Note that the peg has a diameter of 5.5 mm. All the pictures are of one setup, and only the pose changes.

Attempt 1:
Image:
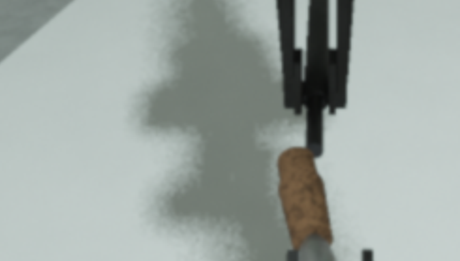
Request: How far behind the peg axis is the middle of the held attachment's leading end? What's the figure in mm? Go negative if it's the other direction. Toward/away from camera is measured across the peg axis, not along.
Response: -4.7
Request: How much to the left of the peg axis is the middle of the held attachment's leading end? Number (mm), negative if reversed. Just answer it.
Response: +5.0

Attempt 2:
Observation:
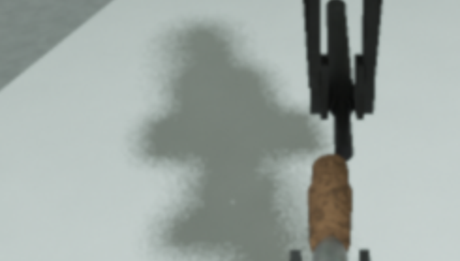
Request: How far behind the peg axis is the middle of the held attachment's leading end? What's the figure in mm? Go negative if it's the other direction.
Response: +1.9
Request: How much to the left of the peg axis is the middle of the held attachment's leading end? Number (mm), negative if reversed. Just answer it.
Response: +4.0
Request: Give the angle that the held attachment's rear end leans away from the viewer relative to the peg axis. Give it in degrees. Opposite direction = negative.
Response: 0

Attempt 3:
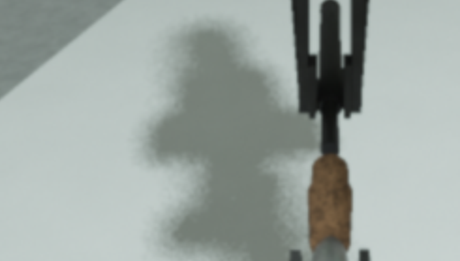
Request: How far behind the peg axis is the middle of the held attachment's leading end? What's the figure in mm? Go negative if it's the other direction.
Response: 0.0
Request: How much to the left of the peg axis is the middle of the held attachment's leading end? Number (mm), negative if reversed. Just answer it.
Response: 0.0
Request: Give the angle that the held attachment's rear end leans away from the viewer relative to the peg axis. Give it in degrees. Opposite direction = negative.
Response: 0
